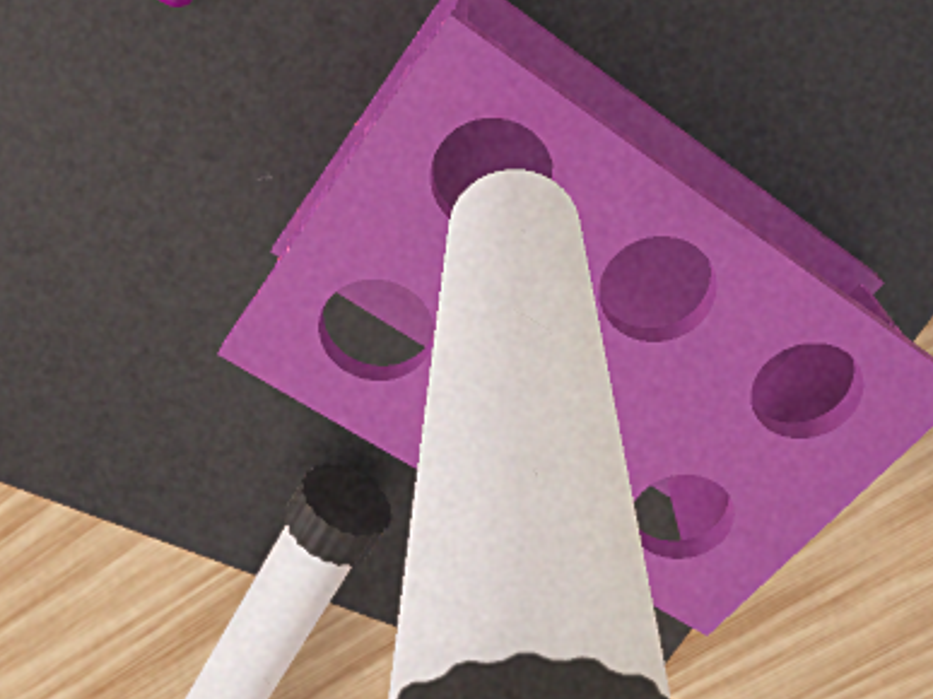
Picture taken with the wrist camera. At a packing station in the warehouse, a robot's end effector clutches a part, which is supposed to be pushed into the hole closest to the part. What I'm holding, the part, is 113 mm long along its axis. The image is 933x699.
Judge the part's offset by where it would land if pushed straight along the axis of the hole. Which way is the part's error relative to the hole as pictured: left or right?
Right

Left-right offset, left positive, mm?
-4 mm

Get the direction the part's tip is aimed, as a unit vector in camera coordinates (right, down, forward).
[0.00, -0.42, 0.91]

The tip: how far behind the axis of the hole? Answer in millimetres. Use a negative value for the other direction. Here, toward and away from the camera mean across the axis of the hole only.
1

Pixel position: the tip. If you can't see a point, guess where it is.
(514, 229)

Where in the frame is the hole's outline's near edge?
(491, 117)

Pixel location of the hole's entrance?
(492, 178)

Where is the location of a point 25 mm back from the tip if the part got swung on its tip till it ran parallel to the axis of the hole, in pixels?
(516, 298)

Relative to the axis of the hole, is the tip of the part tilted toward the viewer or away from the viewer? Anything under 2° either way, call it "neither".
neither

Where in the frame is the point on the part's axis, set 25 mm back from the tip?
(516, 298)

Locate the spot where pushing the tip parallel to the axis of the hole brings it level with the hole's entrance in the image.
(512, 181)
